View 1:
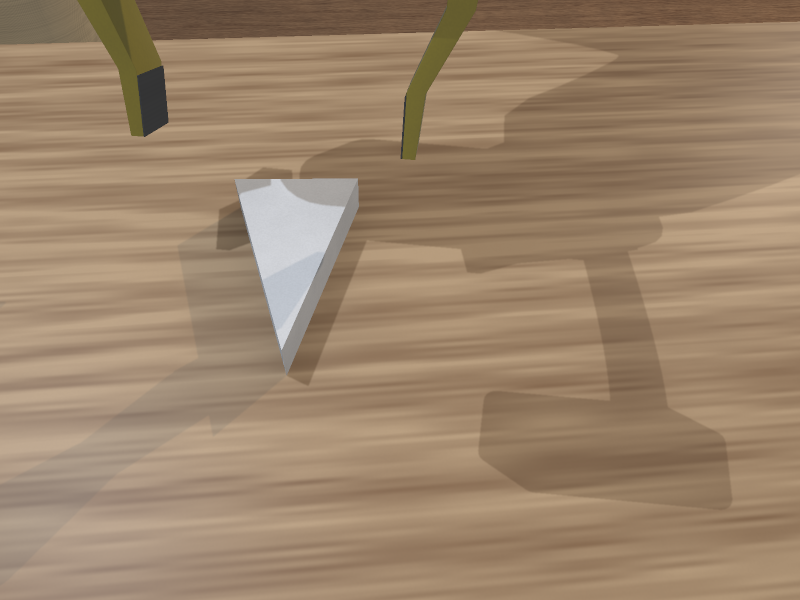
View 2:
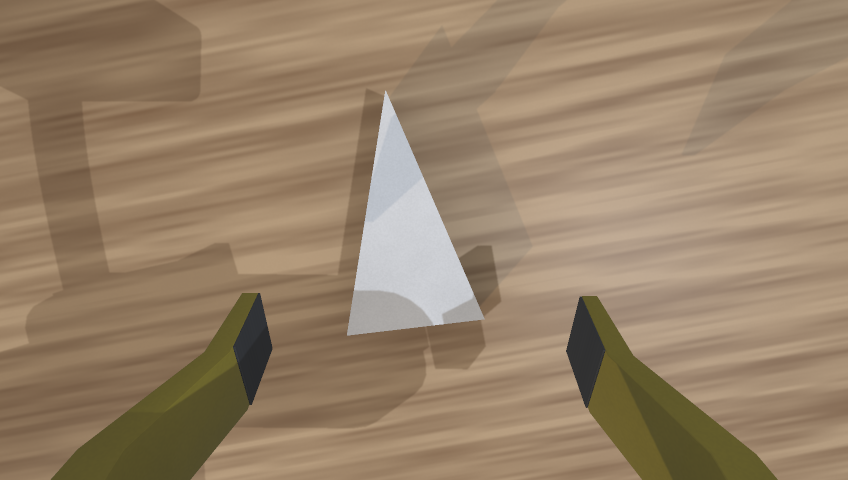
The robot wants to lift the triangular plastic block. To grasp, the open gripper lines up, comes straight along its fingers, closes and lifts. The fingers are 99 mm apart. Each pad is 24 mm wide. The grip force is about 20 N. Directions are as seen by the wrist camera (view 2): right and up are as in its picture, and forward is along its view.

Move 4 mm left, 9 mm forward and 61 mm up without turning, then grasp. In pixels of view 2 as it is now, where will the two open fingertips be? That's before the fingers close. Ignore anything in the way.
(262, 139) and (551, 143)

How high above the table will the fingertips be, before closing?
32 mm

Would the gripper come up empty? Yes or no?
Yes

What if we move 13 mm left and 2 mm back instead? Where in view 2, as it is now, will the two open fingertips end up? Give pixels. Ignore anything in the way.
(223, 323) and (534, 326)

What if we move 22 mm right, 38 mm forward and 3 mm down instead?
(353, 313) and (596, 315)
